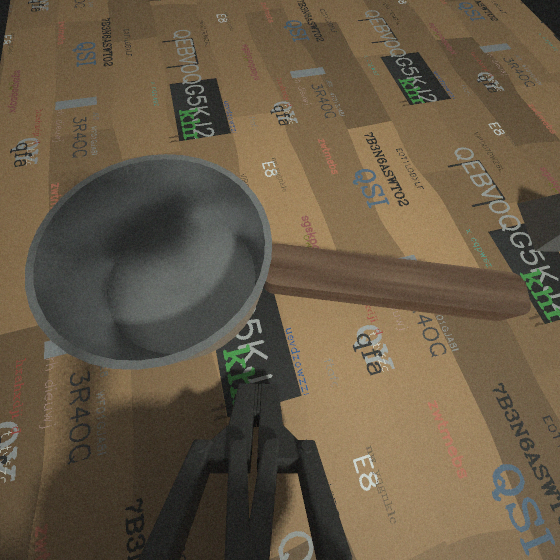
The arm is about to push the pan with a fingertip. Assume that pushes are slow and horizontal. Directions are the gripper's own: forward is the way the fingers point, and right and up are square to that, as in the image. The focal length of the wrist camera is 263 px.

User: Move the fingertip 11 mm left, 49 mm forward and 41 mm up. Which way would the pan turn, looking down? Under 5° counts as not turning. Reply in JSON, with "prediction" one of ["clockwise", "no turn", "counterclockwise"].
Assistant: {"prediction": "counterclockwise"}
